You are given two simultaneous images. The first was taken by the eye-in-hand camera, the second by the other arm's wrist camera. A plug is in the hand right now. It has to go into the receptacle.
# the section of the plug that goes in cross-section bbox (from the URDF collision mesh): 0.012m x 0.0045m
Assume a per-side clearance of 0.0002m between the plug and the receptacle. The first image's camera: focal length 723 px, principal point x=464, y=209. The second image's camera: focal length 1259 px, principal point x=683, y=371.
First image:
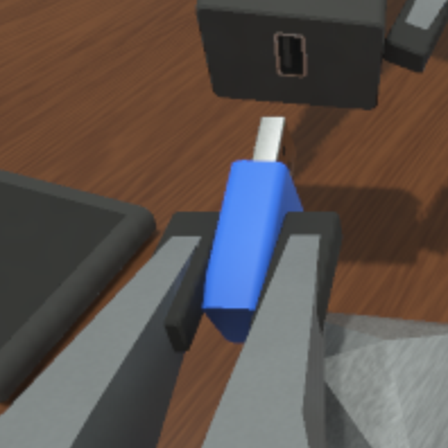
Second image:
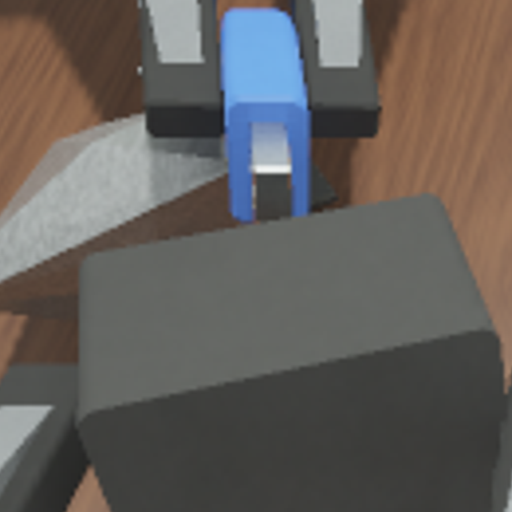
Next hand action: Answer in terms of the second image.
Swing the plug's rear end 3.2 degrees left, pivoting on its tip. Turn it 9.3 degrees clockwise, as seen from its rear end. Move the plug 0.8 mm farther from the camera. Then slide it straight in.
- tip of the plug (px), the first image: x=279, y=134
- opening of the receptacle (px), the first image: x=290, y=55
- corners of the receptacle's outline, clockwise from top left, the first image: x=277, y=34, x=302, y=37, x=303, y=75, x=280, y=73
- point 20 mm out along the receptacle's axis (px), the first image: x=281, y=134
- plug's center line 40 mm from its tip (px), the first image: x=241, y=326
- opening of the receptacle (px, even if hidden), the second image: x=293, y=312
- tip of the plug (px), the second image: x=273, y=212
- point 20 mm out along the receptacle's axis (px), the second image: x=274, y=221
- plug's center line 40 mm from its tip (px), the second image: x=259, y=66
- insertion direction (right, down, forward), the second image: [0.34, 0.59, -0.73]
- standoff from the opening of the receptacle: 20.6 mm
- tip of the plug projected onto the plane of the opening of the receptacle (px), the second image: x=294, y=306
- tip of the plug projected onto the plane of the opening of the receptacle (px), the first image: x=289, y=53

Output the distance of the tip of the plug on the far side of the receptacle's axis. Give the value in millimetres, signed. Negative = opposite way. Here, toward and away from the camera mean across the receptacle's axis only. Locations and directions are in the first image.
-0.8

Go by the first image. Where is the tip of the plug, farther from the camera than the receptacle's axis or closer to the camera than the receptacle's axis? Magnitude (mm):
closer, 0.8 mm

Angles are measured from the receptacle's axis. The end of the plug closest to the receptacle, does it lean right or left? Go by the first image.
It leans right.

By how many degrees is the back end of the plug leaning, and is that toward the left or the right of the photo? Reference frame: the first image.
3.4°, toward the left.
